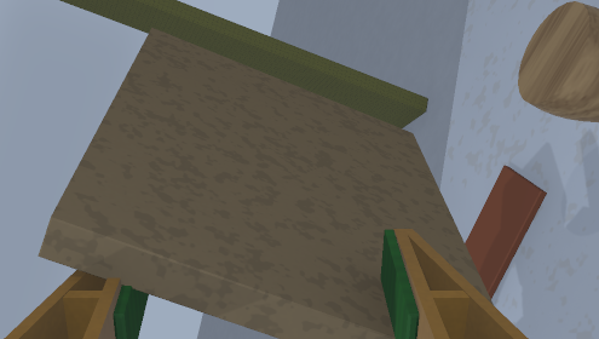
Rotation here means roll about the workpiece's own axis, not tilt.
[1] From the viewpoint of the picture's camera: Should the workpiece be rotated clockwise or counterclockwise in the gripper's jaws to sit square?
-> counterclockwise
